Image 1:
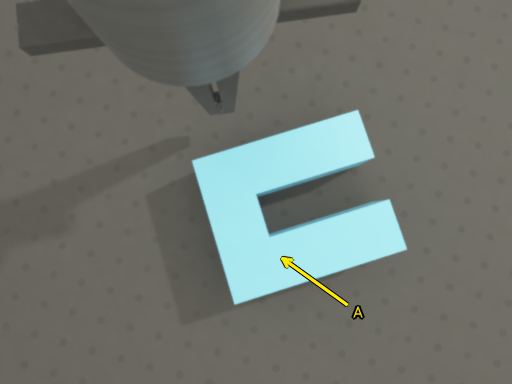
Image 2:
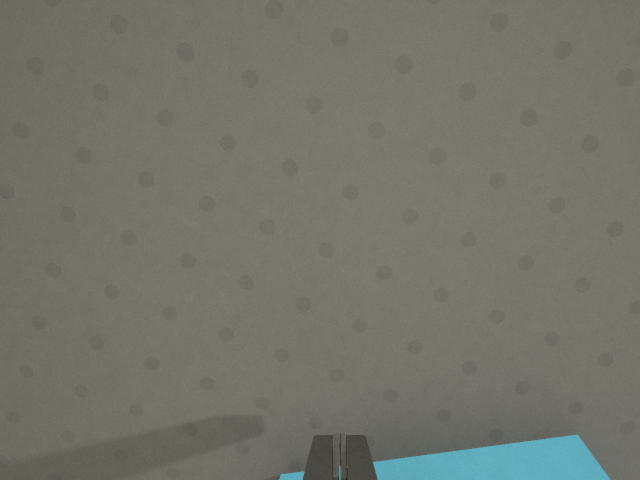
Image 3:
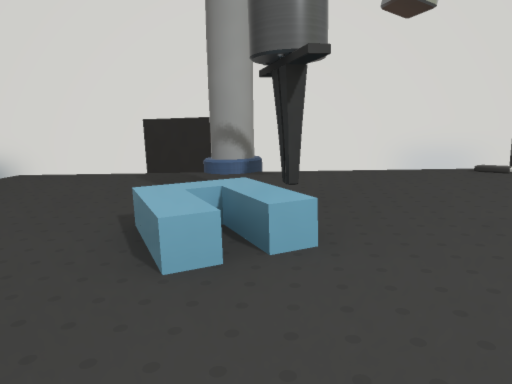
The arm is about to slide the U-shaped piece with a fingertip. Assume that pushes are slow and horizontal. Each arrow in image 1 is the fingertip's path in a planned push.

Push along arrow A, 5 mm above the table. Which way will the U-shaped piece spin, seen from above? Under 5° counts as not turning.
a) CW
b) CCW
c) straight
a
